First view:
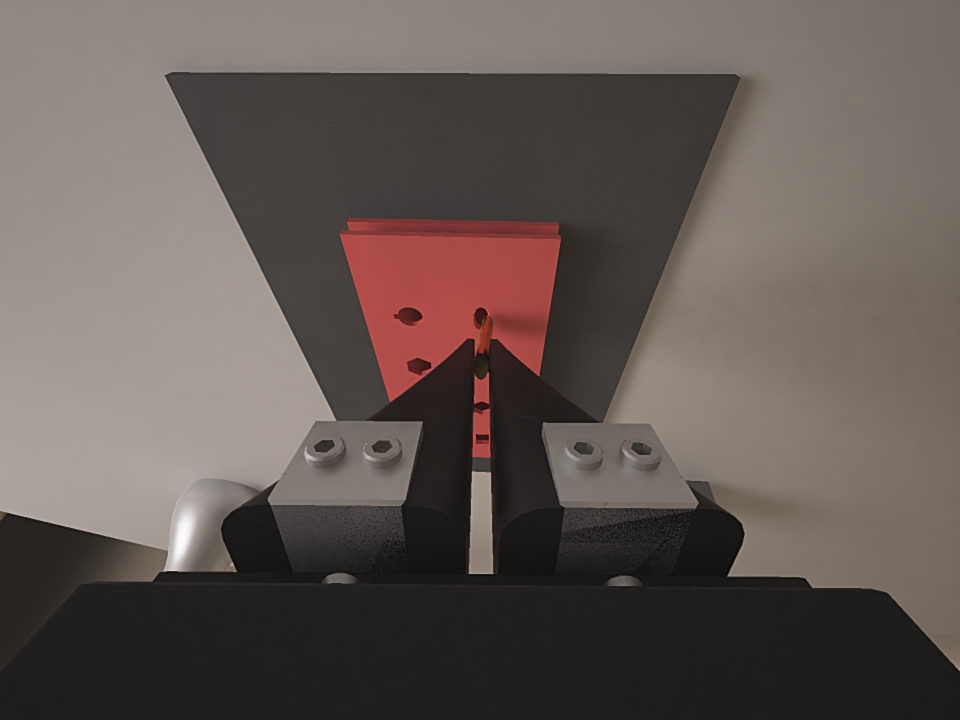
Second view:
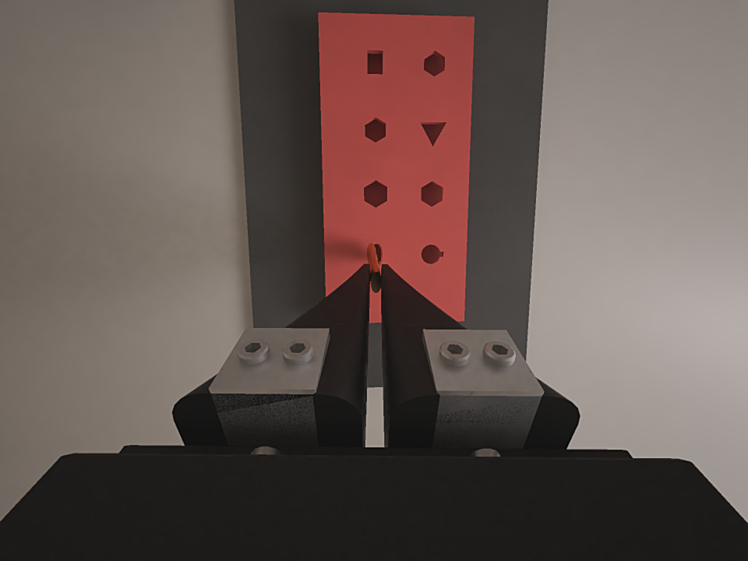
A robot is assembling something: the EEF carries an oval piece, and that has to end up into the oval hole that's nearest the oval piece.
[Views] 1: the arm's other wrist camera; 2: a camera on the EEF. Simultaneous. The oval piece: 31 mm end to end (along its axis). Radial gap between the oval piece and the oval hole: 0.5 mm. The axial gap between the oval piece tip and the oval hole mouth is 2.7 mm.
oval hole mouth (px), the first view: (481, 319)
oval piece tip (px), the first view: (487, 326)
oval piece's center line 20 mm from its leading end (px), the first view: (483, 350)
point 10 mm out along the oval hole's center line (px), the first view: (479, 337)
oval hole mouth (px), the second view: (376, 254)
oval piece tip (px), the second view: (371, 252)
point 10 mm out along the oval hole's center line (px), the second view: (377, 255)
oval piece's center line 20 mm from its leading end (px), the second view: (374, 270)
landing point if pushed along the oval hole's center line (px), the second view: (371, 251)
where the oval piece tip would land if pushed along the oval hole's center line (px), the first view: (487, 322)

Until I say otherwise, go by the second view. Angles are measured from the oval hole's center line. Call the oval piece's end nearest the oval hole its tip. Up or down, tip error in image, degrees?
Up 20°

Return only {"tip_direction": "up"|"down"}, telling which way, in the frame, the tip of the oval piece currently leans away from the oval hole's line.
{"tip_direction": "up"}

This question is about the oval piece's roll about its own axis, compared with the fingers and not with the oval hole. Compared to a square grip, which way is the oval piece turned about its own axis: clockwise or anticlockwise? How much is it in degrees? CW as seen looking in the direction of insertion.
0°

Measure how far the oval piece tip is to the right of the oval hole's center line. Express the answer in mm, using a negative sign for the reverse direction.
-2.4

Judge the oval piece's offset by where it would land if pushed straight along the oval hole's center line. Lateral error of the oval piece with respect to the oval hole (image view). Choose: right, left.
Left

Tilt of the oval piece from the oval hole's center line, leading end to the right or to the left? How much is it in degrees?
left, 1°

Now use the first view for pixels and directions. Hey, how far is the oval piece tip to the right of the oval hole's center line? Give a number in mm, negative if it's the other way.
2.5

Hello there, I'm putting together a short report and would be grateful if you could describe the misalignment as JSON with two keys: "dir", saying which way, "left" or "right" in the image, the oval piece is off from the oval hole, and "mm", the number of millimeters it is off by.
{"dir": "right", "mm": 2.5}
